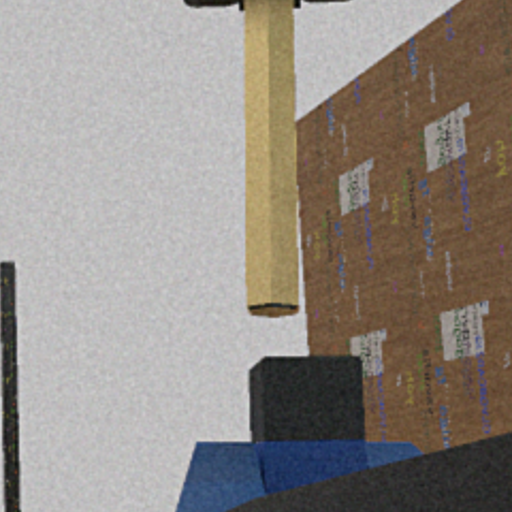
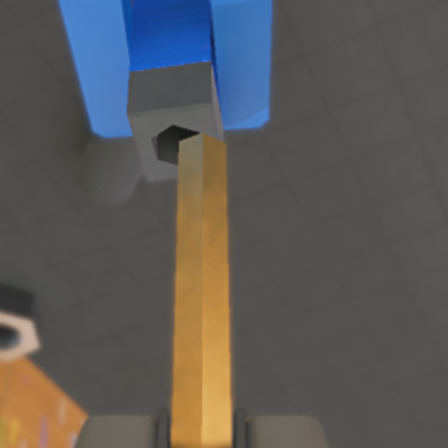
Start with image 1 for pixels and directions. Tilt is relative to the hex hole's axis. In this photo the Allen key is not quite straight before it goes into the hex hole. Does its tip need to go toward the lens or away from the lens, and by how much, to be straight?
Away from the lens, 4°
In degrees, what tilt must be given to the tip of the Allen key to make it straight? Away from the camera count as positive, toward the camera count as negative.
+4°
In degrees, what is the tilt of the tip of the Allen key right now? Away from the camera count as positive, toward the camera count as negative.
-4°
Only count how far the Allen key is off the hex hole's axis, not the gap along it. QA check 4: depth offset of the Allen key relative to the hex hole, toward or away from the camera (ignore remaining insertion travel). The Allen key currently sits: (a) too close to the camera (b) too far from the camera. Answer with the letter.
a
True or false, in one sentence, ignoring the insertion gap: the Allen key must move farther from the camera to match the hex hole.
True, it must move farther from the camera.
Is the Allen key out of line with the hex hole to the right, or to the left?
left
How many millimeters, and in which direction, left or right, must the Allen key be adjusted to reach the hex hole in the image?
2.8 mm, right
